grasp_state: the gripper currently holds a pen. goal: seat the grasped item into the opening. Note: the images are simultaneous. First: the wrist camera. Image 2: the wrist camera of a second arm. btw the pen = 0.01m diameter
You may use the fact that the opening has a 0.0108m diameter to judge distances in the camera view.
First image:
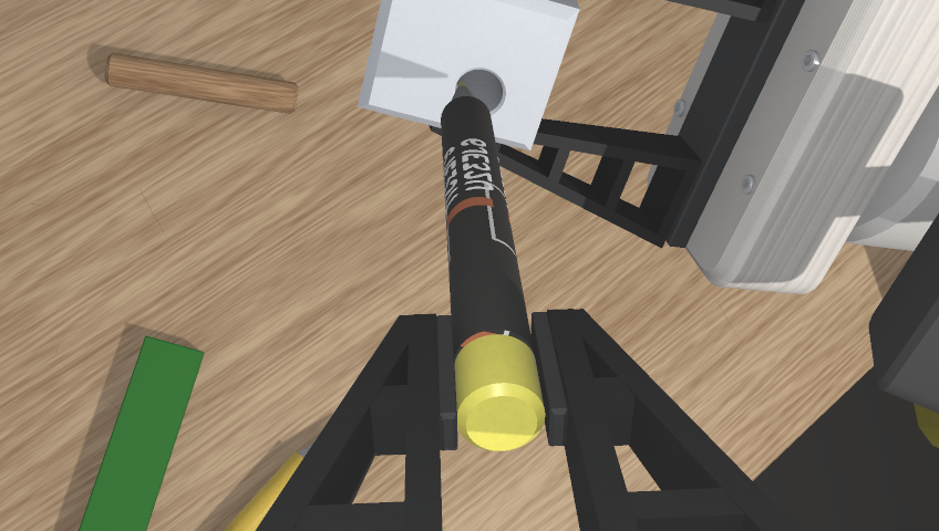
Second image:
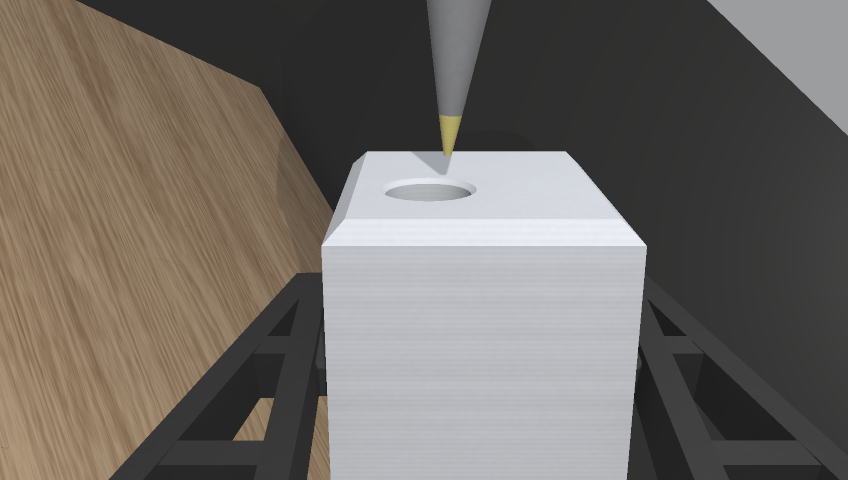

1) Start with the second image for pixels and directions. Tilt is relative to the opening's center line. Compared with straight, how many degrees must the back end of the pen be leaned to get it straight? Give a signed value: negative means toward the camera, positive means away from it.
+2°
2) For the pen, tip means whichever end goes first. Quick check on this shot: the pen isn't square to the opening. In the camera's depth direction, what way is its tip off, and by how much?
Away from the camera, 2°
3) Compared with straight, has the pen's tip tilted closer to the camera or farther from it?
Farther from the camera.
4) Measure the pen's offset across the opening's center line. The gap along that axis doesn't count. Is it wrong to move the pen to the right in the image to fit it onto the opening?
Yes
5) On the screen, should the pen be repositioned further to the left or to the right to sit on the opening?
It should be repositioned further to the left.
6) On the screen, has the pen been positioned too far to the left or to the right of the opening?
It has been positioned too far to the right.
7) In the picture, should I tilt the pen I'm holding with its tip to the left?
No
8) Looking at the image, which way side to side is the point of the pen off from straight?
Left
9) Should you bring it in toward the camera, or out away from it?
In toward the camera
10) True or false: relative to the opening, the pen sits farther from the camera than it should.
True
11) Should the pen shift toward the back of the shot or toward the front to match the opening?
Toward the front
